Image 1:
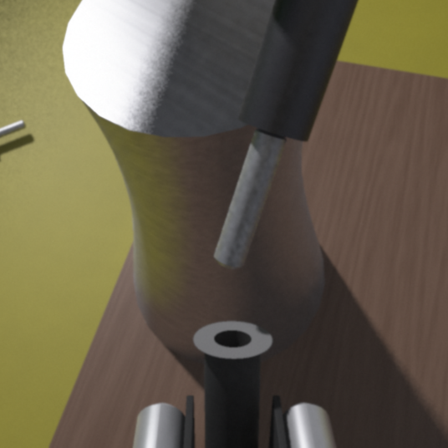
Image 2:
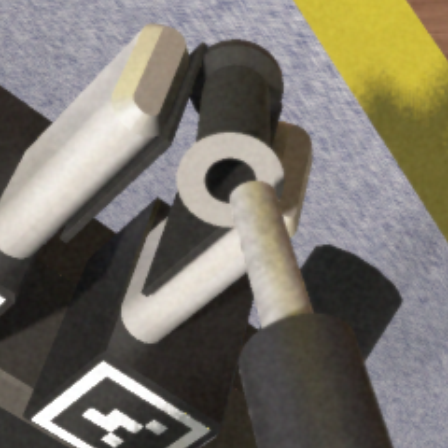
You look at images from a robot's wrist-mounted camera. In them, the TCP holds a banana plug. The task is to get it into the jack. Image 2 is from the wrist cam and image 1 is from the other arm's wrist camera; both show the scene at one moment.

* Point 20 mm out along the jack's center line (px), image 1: (234, 182)
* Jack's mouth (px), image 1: (232, 338)
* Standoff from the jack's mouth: 9 mm
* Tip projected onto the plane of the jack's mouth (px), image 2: (252, 148)
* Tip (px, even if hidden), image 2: (251, 194)
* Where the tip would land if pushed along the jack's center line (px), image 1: (227, 325)
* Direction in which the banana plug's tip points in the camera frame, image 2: [-0.25, -0.65, 0.72]
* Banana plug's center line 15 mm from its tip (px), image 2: (289, 324)
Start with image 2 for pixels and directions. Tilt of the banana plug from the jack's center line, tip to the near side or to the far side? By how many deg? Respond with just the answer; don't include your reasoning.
12° to the near side
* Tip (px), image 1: (227, 264)
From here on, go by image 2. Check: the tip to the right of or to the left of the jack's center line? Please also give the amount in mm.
2 mm right
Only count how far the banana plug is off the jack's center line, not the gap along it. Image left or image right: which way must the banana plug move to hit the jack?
Image left
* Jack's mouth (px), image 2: (230, 180)
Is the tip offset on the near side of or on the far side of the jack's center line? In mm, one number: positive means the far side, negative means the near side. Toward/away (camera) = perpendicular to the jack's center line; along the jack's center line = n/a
-3
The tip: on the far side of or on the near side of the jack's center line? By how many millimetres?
3 mm to the near side
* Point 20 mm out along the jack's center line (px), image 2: (222, 304)
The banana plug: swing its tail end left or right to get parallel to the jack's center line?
Left
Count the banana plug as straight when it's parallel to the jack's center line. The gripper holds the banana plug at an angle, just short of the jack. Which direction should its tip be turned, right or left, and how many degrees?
Right, 12 degrees
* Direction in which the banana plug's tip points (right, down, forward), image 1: [-0.29, 0.92, 0.27]
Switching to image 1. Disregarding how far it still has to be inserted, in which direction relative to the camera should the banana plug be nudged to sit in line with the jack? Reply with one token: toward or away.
toward
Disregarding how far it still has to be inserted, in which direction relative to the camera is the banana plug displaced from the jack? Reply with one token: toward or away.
away
